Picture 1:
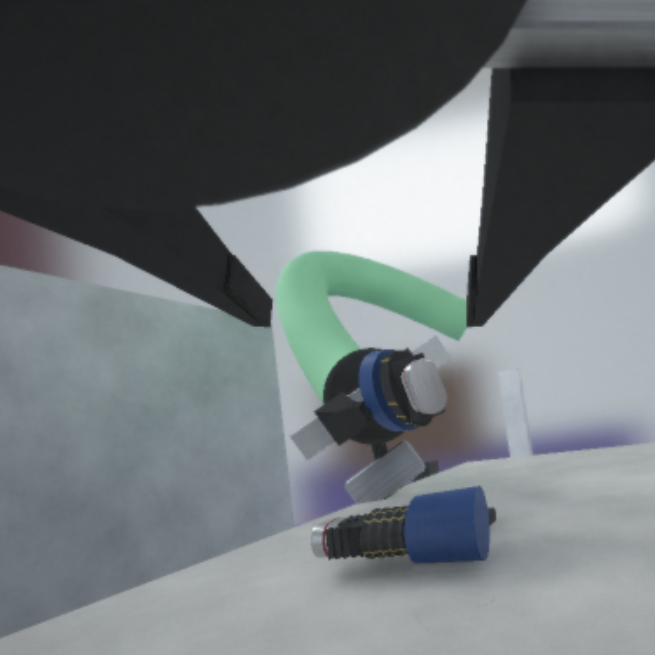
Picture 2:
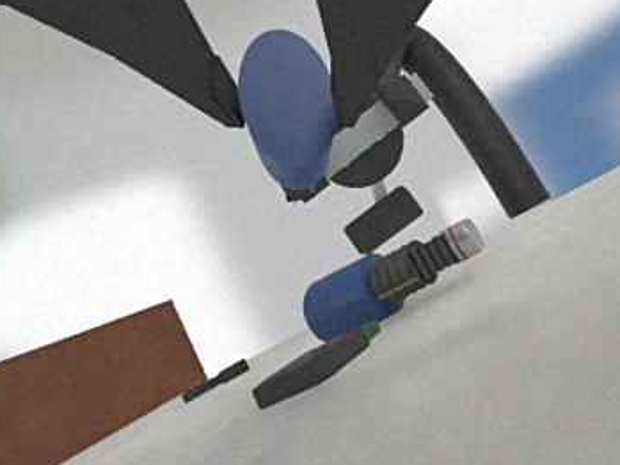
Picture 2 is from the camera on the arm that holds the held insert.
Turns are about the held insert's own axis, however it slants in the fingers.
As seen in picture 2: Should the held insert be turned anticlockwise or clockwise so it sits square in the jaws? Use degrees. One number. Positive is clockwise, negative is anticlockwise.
13.6
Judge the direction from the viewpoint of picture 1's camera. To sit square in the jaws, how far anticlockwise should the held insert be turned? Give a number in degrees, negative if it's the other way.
13.6
